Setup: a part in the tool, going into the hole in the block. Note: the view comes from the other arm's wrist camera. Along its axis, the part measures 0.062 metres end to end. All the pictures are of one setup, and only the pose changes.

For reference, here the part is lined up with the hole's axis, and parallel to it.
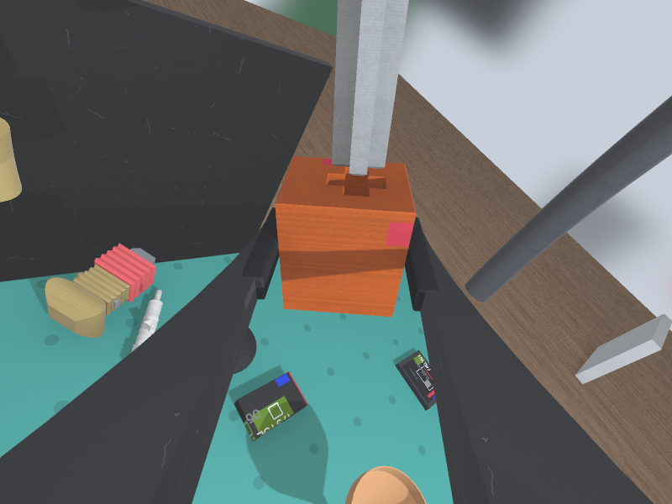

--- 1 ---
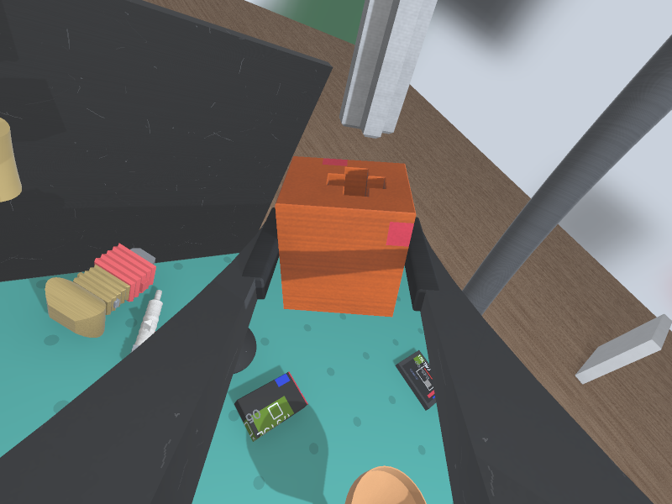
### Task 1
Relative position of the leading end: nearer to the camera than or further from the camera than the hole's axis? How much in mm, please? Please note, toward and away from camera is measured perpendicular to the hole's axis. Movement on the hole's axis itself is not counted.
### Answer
3.6 mm further
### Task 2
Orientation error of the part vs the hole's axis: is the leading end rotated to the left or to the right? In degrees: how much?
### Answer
10° left
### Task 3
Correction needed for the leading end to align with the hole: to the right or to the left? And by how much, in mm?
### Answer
1.1 mm left
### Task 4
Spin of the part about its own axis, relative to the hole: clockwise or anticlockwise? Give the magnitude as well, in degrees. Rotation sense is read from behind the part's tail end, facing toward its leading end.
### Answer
11° anticlockwise
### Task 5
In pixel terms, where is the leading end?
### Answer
[365, 128]
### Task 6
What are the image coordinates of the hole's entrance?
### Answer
[356, 180]

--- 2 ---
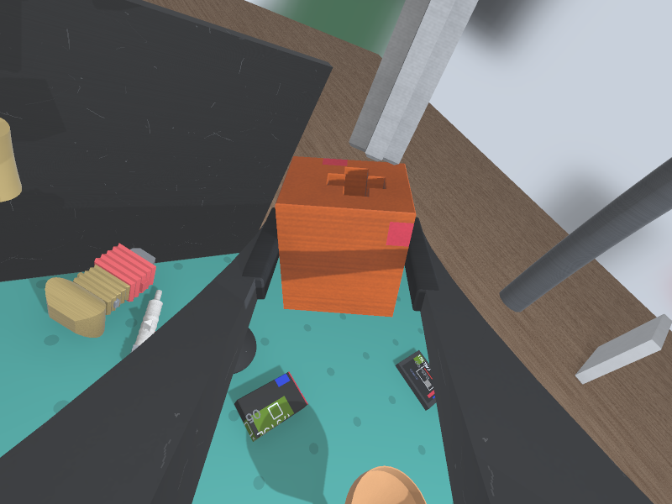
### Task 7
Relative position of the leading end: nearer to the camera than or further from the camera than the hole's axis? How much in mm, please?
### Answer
0.6 mm nearer
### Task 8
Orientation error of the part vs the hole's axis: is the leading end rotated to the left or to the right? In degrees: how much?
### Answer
18° left
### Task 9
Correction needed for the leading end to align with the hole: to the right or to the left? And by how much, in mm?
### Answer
4.0 mm left
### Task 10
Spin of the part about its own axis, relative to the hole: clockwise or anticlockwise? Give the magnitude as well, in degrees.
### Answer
6° clockwise
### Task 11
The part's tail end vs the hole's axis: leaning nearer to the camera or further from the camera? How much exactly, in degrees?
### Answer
12° further
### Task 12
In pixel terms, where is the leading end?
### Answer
[372, 154]
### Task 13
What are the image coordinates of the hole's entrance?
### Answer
[356, 180]

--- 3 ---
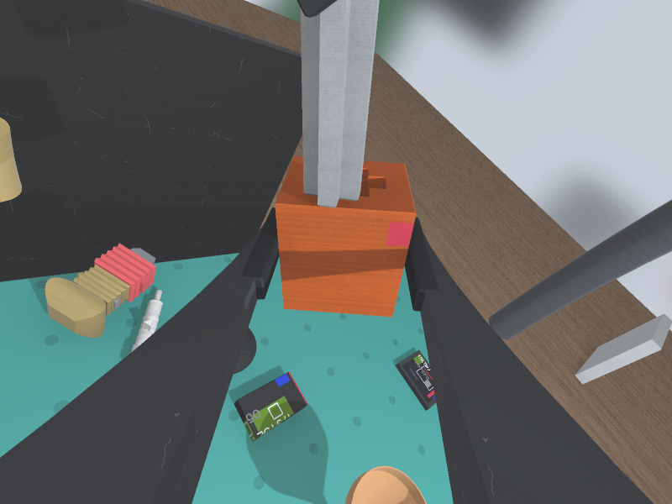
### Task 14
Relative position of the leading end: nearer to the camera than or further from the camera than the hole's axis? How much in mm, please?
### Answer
10.4 mm nearer
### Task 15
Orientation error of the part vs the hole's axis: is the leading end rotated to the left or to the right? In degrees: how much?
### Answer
0°
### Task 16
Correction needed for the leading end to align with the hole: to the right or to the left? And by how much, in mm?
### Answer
6.9 mm right
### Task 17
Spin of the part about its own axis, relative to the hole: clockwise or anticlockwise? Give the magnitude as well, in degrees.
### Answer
7° clockwise
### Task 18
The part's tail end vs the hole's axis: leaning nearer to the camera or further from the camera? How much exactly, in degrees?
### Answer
2° further
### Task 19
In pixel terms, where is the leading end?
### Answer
[332, 195]
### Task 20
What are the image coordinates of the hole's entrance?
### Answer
[356, 180]
